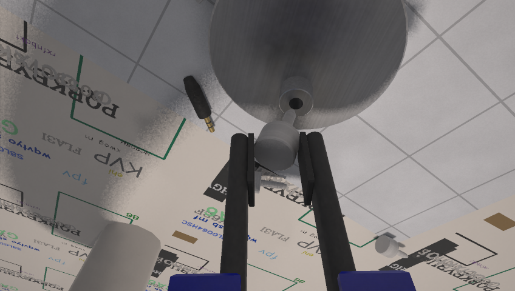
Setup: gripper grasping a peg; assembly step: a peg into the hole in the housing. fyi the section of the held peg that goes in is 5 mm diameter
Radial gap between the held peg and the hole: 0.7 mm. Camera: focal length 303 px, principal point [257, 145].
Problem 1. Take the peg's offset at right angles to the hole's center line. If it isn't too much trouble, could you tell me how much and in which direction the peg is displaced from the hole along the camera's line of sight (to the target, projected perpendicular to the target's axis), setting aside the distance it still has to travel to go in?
1.6 mm away from the camera
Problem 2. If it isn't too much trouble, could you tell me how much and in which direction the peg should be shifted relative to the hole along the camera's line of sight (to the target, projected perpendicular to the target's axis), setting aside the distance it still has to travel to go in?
1.6 mm toward the camera
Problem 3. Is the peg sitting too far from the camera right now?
Yes
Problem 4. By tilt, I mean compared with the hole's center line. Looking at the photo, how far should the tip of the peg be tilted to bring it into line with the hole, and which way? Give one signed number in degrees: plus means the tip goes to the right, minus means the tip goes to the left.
-11.3°
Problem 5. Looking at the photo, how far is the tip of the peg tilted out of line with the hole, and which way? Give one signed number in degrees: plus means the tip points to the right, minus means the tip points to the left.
11.3°
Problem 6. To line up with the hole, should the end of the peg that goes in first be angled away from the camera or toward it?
toward
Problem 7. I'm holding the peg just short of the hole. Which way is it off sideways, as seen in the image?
Left.
